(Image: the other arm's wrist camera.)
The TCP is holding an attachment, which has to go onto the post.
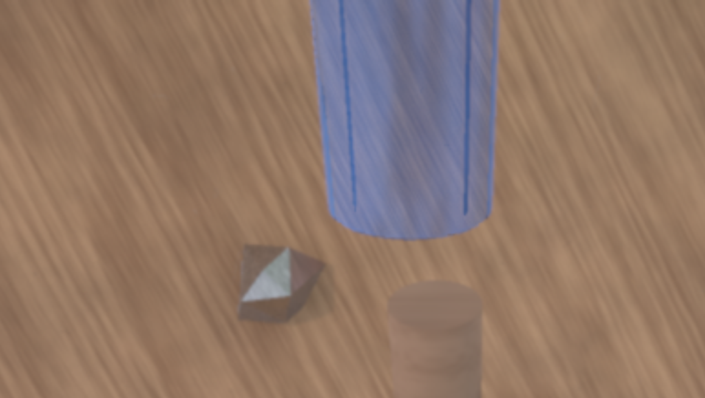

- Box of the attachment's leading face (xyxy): [329, 179, 491, 242]
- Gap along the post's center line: 10.3 mm
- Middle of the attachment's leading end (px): (411, 208)

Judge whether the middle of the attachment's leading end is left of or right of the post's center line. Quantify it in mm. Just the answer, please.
1.6 mm left

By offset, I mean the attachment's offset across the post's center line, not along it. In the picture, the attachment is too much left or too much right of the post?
Too much left
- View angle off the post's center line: 59°
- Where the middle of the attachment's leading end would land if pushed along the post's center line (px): (416, 321)
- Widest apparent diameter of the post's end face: 95 px
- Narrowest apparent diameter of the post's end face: 49 px
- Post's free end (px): (434, 303)

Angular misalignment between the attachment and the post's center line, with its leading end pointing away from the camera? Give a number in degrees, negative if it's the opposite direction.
-3

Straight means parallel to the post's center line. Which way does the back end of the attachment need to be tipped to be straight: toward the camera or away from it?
The back end needs to be tipped toward the camera.

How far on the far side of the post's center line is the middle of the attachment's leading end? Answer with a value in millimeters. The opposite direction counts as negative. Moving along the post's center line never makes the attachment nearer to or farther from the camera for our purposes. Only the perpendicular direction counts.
-2.9

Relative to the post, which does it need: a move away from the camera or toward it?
away
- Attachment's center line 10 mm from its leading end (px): (407, 71)
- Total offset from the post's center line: 3.3 mm
